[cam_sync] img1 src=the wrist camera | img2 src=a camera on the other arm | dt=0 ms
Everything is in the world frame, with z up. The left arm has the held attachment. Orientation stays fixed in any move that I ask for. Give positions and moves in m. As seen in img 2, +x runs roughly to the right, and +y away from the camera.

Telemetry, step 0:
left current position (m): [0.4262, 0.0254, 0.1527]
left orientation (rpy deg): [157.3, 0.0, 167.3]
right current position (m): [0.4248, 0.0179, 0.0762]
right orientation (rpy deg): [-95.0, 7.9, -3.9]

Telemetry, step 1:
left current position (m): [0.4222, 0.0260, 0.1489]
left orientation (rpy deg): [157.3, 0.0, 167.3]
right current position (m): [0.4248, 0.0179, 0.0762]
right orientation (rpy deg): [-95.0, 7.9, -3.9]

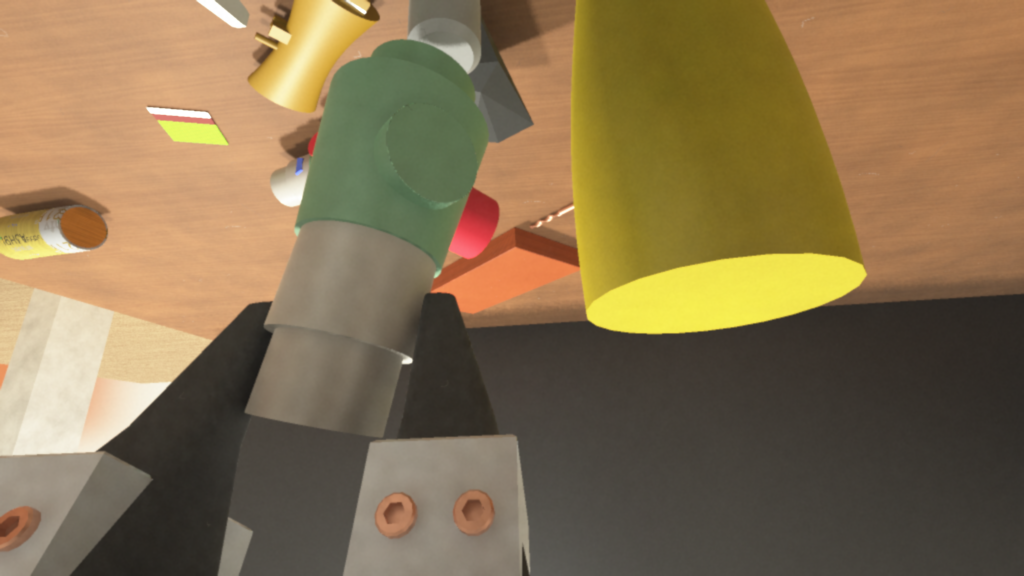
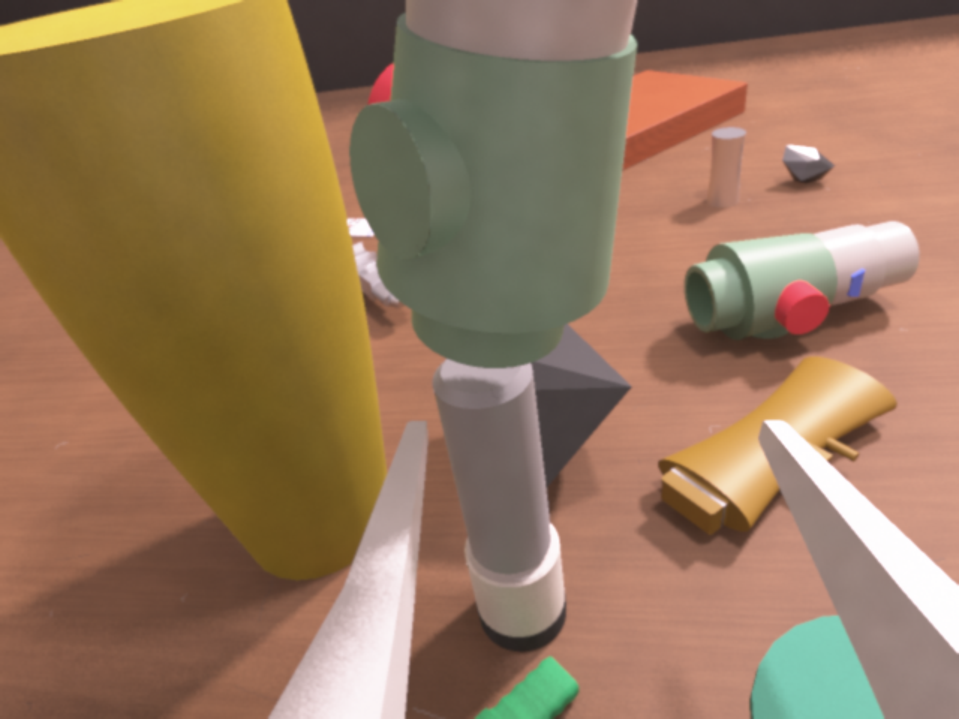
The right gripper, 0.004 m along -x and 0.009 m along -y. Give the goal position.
[0.4208, 0.0089, 0.0762]
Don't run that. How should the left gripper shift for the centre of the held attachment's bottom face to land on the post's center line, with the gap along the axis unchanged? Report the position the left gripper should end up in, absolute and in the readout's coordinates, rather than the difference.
[0.4195, 0.0319, 0.1489]
